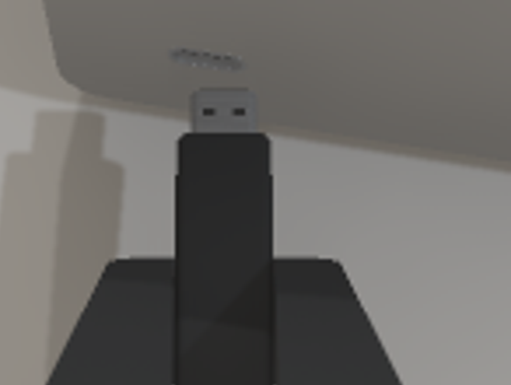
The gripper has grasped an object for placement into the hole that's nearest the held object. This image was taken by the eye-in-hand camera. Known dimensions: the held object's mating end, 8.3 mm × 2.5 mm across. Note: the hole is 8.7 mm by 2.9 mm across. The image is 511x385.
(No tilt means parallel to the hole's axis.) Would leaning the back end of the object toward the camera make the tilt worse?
Yes
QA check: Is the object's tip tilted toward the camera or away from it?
The tip is tilted 4° away from the camera.
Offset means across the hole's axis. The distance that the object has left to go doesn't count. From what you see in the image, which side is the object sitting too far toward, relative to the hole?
The right
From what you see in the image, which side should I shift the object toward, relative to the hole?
The left
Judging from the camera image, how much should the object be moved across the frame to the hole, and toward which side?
2.9 mm toward the left
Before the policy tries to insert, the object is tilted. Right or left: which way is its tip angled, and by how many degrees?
Left, 10 degrees
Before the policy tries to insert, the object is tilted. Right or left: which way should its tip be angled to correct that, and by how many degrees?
Right, 10 degrees
